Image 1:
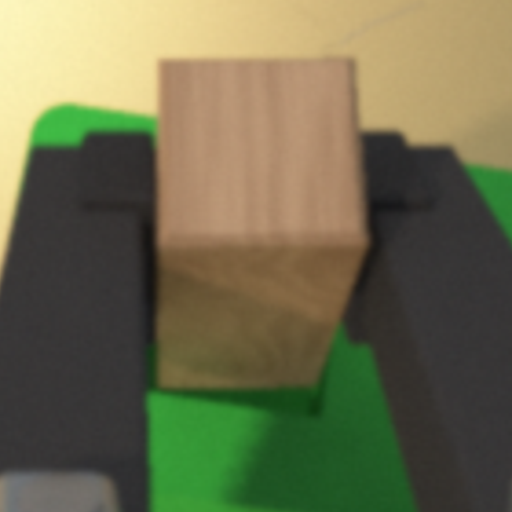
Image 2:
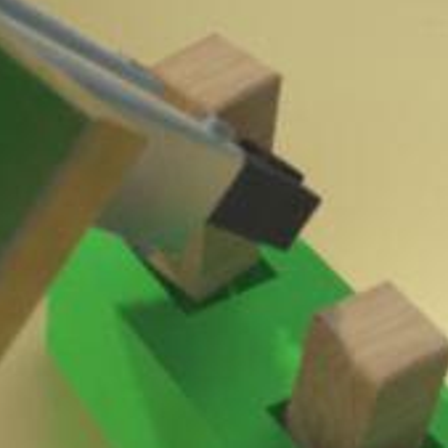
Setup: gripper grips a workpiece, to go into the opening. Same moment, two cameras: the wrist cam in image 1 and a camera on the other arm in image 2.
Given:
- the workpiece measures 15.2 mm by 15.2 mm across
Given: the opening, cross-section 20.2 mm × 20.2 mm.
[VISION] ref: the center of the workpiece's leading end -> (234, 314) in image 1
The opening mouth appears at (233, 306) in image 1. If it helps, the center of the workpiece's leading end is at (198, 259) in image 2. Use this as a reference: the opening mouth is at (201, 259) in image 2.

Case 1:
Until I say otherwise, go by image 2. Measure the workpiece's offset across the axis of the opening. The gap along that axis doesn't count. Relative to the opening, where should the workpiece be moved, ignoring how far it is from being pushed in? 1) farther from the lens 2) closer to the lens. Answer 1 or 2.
1
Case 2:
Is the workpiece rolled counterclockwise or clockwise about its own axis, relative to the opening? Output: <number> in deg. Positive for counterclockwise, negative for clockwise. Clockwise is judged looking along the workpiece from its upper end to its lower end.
10
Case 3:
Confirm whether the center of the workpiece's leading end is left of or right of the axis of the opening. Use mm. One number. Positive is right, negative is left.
-0.6
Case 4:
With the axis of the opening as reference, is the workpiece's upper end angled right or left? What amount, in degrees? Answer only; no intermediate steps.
2 degrees left
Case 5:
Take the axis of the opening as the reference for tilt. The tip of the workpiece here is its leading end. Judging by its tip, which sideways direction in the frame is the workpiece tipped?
Right
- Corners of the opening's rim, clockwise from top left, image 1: (149, 199), (345, 229), (321, 418), (116, 386)
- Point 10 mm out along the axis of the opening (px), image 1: (241, 271)
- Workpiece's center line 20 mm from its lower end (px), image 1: (245, 248)
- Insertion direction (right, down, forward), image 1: [-0.02, 0.47, 0.88]
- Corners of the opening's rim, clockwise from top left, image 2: (124, 243), (215, 207), (280, 275), (187, 316)
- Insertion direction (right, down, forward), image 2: [-0.06, 0.76, 0.64]
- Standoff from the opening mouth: 0.6 mm
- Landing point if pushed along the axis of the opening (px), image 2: (197, 261)
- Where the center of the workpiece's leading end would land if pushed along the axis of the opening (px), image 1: (234, 316)
